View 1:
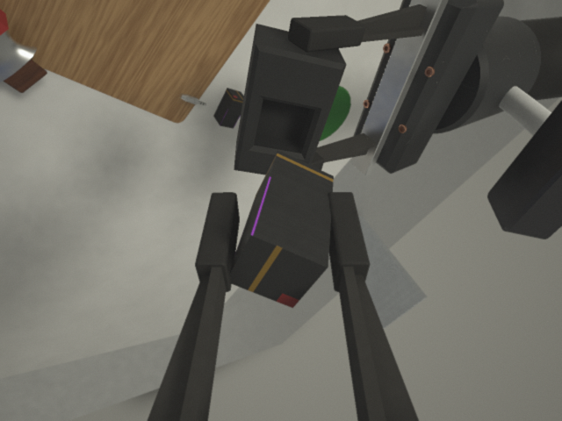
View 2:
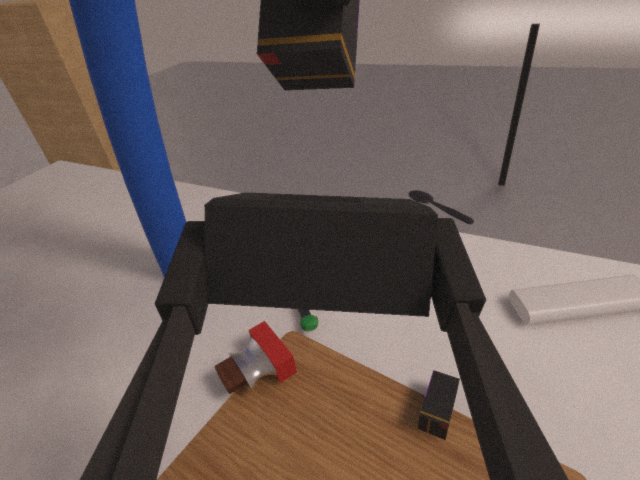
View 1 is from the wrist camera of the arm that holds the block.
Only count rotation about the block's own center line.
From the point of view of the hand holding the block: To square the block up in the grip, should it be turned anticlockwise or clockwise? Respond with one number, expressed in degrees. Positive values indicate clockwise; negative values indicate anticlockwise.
-24
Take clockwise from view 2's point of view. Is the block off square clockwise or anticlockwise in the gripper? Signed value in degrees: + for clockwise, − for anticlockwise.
-24
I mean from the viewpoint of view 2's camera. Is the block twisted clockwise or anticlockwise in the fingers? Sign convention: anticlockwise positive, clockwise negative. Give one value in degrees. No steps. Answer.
24
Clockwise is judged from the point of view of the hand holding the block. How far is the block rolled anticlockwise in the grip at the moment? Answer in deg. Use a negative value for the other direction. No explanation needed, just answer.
-24
